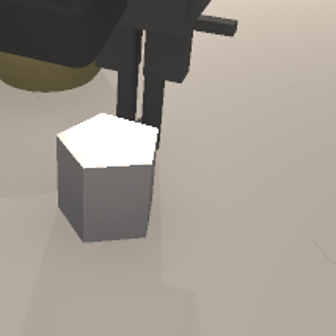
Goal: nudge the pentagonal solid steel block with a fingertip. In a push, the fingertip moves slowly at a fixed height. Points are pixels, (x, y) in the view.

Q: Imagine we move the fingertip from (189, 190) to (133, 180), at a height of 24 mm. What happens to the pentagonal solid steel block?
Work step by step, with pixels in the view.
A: In the view, it goes mostly left.
The center of mass is at (109, 178).
The push's line passes through the center of mass.
Pushing left, through the center of mass, slides it with almost no turn.
Answer: It slides along with almost no turn.
